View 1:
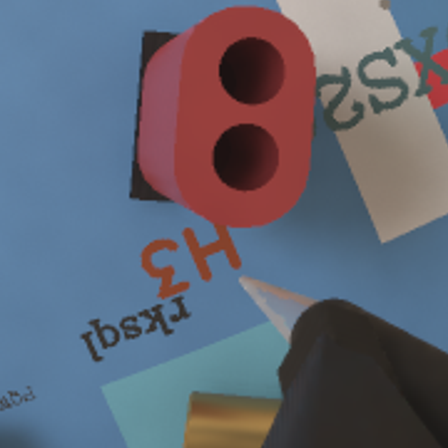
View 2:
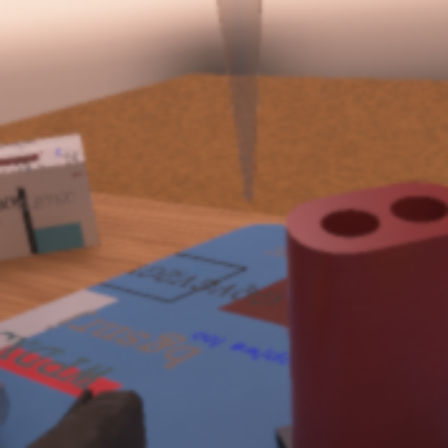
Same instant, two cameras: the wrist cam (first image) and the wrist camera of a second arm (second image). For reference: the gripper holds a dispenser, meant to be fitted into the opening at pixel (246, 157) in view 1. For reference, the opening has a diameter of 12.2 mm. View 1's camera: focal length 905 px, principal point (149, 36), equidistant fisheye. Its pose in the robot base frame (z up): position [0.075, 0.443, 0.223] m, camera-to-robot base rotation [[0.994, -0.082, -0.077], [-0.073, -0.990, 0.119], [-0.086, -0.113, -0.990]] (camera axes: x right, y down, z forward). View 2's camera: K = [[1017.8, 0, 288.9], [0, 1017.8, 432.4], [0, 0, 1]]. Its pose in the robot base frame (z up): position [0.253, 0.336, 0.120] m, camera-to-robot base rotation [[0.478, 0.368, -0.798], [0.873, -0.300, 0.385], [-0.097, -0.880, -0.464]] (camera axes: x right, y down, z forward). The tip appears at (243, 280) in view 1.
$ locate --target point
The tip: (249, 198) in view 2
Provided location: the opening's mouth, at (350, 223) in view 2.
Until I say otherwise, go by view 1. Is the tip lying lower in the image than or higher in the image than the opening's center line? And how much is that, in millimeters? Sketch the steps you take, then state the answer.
Tip at (243, 280), opening at (246, 157)
Gap along the axis ≈ 9.1 mm
Pushed straight in, it lands at (232, 271)
Its miss has a component of 114.4 px toward the bottom of the picture
Scale that way ≈ 5.52 px/mm
Offset = 114.4 / 5.52 = 20.7 mm
Answer: Lower, 20.7 mm

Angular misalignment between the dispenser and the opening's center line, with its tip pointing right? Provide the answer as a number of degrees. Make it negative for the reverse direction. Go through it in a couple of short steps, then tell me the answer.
Tip at (243, 280)
50 mm back along its center line: (351, 354)
If it were straight, that would be at (338, 350)
The difference has a component of 13.5 px right
At about 8.11 px/mm, that's 13.5 / 8.11 = 1.7 mm
Its back end leans asin(1.7 / 50) = 2° that way, so its tip points left
Answer: -2

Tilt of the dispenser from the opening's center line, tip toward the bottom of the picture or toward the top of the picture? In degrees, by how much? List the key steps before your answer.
Tip at (243, 280)
50 mm back along its center line: (351, 354)
If it were straight, that would be at (338, 350)
The difference has a component of 5.0 px toward the bottom of the picture
At about 8.14 px/mm, that's 5.0 / 8.14 = 0.6 mm
Its back end leans asin(0.6 / 50) = 1° that way, so its tip points toward the top of the picture
Answer: Up, 1°
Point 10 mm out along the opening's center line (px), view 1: (259, 159)
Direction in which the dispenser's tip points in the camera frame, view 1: [-0.15, 0.08, 0.98]
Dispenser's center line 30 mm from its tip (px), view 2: (241, 41)
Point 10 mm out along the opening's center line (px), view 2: (350, 176)
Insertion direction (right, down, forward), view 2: [0.03, 0.78, 0.63]
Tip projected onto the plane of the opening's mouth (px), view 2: (251, 241)

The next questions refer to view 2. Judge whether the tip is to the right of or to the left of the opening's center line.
Left

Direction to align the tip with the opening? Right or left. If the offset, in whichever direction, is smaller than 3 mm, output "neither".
Right
